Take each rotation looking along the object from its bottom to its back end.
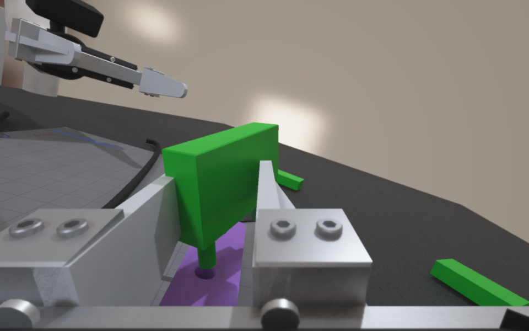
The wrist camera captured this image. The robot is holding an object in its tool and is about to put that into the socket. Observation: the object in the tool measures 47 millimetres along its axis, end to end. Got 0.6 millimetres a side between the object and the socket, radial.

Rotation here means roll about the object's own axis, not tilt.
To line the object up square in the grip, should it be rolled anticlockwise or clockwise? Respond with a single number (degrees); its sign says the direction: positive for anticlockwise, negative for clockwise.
-28.3
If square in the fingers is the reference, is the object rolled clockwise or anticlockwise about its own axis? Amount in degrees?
Anticlockwise, 28.3°
